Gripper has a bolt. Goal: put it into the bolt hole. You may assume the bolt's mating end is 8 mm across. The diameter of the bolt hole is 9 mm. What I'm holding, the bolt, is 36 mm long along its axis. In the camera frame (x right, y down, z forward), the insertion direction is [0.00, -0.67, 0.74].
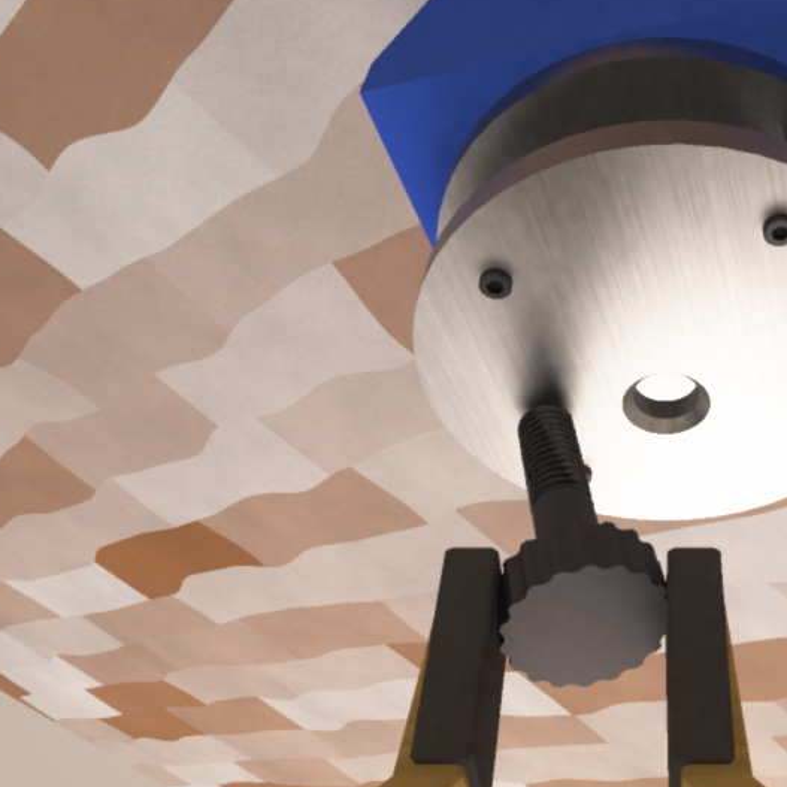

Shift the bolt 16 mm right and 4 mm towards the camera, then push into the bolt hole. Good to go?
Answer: Not yet. Swing the bolt's tail end 11.4° left and 9.3° away from the camera, pivoting on its tip. Then make that move, and slide it straight in.

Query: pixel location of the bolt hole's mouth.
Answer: (666, 404)

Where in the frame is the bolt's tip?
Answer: (545, 426)

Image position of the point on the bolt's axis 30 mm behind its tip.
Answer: (579, 587)

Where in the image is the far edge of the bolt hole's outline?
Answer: (664, 427)

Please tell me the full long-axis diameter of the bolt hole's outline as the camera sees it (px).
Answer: 66 px

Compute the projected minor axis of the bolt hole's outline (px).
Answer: 46 px

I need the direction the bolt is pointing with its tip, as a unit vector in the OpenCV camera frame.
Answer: [-0.20, -0.54, 0.81]

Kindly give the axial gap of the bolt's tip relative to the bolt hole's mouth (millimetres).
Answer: 1 mm

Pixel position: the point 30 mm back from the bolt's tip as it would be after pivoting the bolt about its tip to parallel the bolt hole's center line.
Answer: (527, 617)
